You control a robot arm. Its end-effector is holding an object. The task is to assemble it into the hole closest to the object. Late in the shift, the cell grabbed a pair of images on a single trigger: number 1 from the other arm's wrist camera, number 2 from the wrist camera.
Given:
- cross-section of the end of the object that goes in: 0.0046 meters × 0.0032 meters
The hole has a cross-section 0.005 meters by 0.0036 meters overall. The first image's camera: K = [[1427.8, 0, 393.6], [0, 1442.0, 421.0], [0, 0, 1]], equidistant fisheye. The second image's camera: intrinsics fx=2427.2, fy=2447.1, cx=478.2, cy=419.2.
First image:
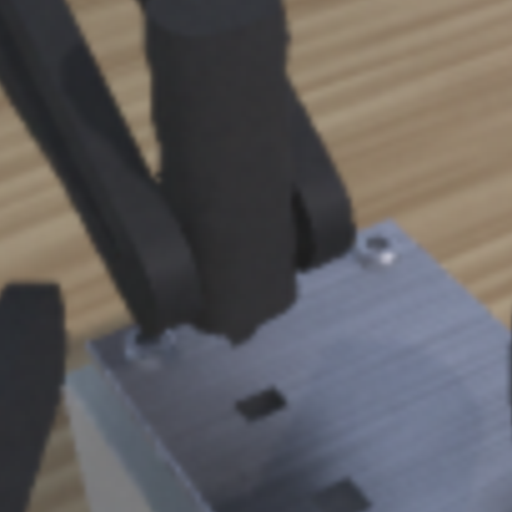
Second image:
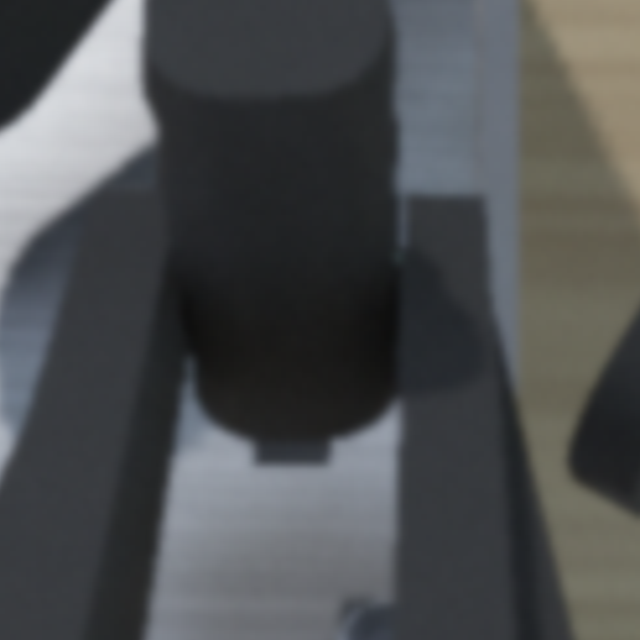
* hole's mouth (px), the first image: (261, 404)
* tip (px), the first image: (238, 340)
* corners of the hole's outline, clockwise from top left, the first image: (232, 403), (273, 385), (290, 405), (248, 424)
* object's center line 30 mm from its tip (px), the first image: (219, 86)
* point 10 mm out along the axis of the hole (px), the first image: (254, 332)
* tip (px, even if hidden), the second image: (302, 411)
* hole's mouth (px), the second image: (292, 441)
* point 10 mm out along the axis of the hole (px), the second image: (286, 363)
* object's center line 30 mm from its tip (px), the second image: (274, 115)
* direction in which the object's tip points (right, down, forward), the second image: [-0.02, 0.48, 0.88]
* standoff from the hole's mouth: 7.9 mm
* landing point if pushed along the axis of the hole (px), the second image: (306, 471)
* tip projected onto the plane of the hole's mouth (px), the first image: (244, 396)
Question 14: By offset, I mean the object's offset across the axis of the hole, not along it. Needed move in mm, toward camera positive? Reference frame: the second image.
-2.1 mm
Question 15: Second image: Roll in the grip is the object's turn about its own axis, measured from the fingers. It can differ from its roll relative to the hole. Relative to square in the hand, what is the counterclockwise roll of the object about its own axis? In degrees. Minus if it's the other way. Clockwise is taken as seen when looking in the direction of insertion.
3
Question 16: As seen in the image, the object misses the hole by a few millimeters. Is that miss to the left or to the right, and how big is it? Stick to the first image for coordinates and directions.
To the left, 1.7 mm
